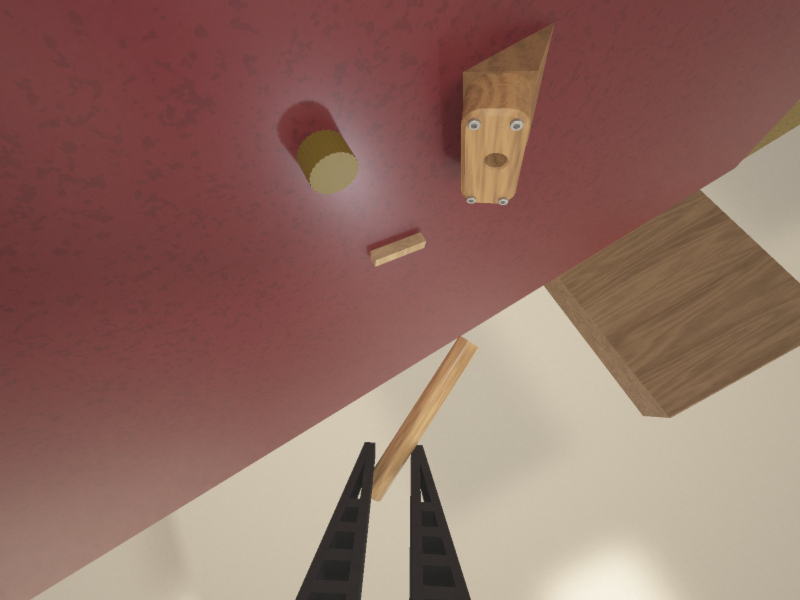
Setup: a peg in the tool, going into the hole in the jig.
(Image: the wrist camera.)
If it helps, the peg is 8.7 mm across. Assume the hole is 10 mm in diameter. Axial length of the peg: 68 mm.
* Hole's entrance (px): (495, 161)
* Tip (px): (469, 341)
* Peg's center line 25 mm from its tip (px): (433, 396)
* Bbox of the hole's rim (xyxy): [484, 154, 506, 168]
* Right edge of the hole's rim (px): (506, 162)
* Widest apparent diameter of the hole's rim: 23 px
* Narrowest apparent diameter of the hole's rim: 14 px
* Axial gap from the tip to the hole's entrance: 83.6 mm
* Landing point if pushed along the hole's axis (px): (486, 161)
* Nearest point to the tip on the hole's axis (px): (479, 343)

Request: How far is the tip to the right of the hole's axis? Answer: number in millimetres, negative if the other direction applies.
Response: -4.2

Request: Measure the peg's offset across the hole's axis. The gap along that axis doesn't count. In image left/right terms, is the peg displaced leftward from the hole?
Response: Yes

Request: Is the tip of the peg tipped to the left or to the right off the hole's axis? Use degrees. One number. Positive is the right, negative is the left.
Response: 27

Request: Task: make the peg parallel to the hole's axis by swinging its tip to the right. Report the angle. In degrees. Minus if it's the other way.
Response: -27

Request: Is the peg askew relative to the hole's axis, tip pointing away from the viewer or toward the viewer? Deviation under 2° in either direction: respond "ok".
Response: Toward

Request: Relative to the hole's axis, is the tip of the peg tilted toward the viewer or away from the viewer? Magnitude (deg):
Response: 10° toward
